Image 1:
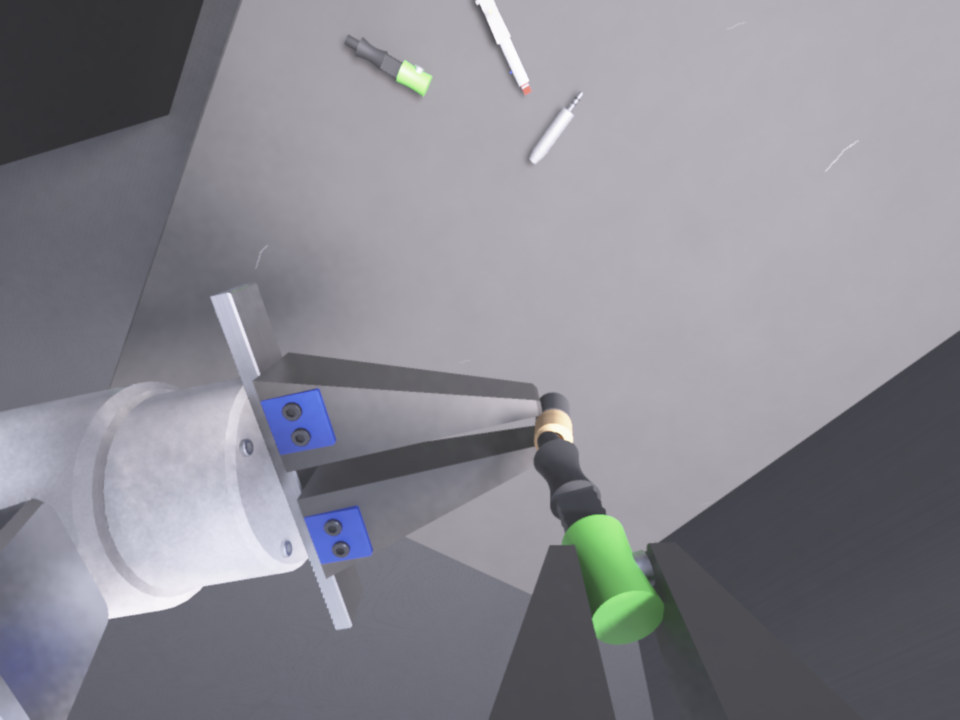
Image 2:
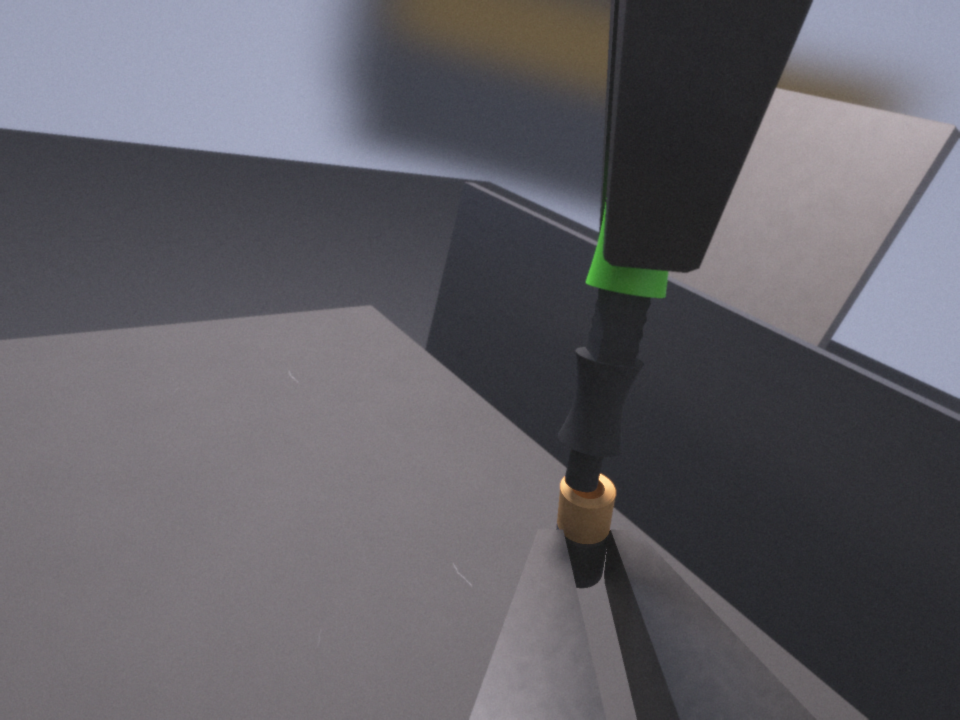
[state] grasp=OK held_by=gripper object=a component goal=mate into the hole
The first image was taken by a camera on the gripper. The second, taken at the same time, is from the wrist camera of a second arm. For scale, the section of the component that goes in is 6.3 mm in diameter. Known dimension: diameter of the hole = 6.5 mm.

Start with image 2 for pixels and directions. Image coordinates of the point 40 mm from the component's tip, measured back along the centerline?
(627,276)

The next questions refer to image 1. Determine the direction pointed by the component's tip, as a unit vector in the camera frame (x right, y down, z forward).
[-0.14, -0.42, 0.90]

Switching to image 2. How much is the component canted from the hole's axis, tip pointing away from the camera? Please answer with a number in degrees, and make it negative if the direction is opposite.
-15

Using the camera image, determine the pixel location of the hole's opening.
(587,487)

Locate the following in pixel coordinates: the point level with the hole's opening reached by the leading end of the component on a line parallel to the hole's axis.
(579,491)

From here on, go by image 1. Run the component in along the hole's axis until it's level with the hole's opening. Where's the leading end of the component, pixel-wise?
(547,436)

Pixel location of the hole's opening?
(553,441)

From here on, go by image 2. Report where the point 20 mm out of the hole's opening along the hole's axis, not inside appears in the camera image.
(598,401)

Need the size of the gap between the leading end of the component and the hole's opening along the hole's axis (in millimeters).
2 mm

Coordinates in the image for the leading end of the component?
(580,484)

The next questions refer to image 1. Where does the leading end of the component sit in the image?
(547,439)

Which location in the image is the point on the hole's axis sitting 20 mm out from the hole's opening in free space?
(553,480)

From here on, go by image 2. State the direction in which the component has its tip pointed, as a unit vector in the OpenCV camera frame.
[-0.15, 0.95, 0.27]

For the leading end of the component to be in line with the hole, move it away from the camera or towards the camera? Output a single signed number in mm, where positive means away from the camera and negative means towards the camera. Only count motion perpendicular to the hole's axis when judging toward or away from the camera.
2

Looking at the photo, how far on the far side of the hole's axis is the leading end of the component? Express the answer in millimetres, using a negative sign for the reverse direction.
-2

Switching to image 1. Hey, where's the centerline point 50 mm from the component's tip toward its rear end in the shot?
(614,587)
